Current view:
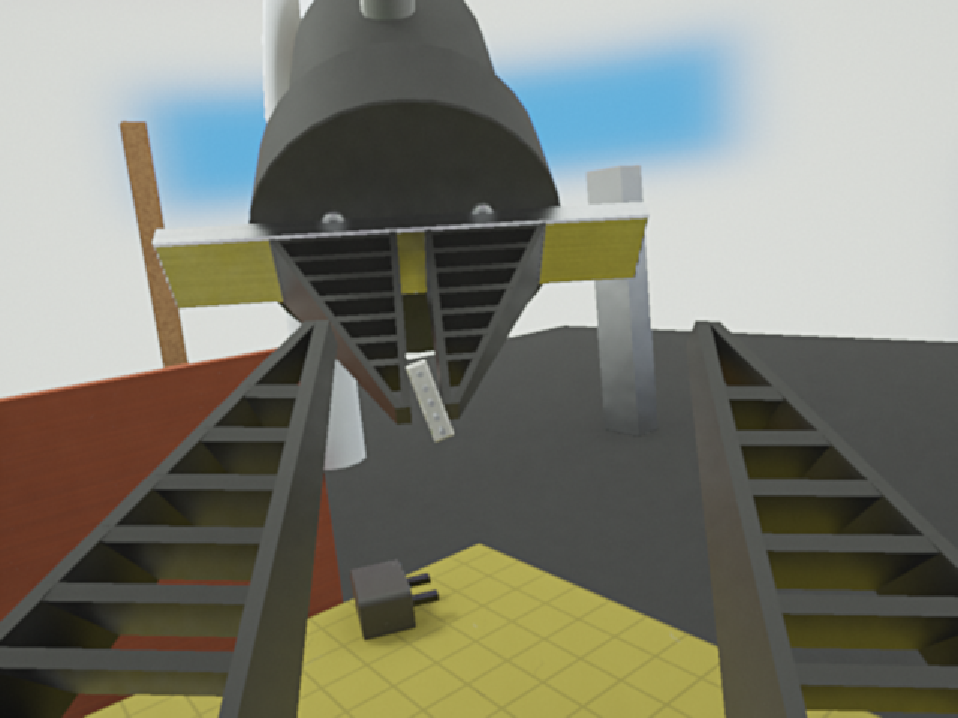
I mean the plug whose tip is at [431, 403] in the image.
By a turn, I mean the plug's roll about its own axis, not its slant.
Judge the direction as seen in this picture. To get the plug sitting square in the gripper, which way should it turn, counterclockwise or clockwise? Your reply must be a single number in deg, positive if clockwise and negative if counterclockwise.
17
